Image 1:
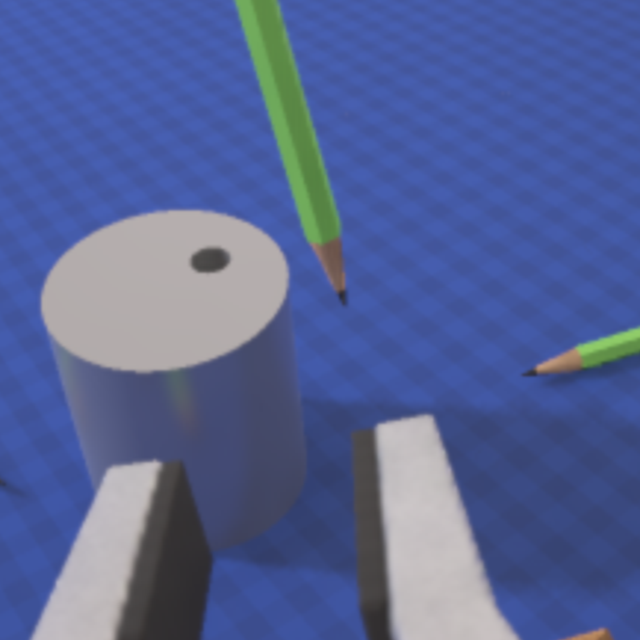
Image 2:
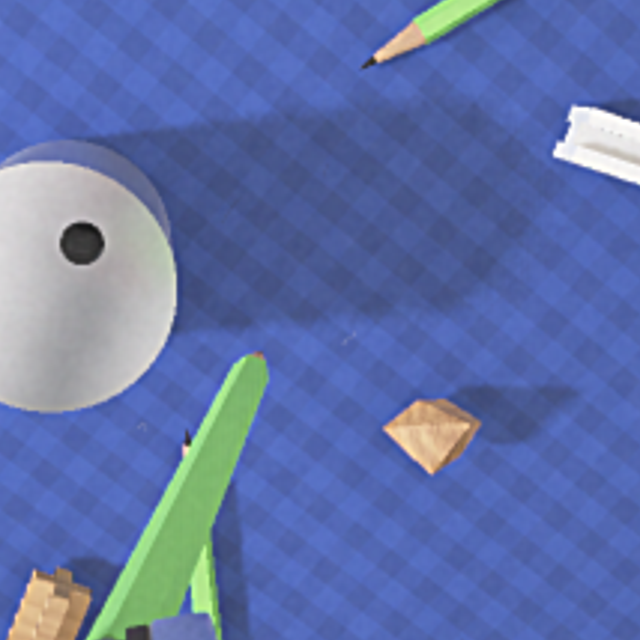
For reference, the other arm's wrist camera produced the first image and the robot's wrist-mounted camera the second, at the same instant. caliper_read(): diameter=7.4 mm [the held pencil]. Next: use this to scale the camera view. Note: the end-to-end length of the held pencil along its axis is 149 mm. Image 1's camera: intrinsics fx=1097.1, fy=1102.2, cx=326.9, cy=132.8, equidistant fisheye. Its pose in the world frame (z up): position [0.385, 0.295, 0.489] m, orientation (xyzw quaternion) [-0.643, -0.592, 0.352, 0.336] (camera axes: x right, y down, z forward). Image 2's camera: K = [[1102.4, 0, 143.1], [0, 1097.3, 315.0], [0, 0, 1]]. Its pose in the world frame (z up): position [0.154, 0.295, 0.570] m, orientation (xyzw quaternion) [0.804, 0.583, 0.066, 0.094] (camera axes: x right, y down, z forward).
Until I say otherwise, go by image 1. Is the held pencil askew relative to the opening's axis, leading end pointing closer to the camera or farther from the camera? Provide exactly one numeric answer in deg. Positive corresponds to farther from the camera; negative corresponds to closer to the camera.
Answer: -6
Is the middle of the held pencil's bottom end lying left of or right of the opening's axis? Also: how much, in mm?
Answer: 27.5 mm right
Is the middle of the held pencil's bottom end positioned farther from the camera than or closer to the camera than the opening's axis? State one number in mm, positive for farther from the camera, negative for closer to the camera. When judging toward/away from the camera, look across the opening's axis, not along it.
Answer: -33.8
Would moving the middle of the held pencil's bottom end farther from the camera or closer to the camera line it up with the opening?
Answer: Farther
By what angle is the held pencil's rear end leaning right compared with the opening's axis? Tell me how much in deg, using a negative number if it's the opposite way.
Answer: -10
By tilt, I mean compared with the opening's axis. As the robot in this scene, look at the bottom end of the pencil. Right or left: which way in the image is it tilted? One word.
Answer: right
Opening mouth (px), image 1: [210, 260]
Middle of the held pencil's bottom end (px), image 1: [345, 305]
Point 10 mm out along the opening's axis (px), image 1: [205, 224]
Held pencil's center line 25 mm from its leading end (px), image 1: [314, 199]
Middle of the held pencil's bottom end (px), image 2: [260, 352]
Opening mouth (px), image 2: [82, 243]
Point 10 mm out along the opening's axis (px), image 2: [79, 251]
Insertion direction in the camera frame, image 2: [0.00, -0.23, 0.97]
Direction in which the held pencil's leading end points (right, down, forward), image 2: [0.20, -0.19, 0.96]
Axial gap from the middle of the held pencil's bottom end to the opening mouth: 11.2 mm
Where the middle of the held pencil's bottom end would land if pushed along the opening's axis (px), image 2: [255, 339]
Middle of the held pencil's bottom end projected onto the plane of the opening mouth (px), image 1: [347, 346]
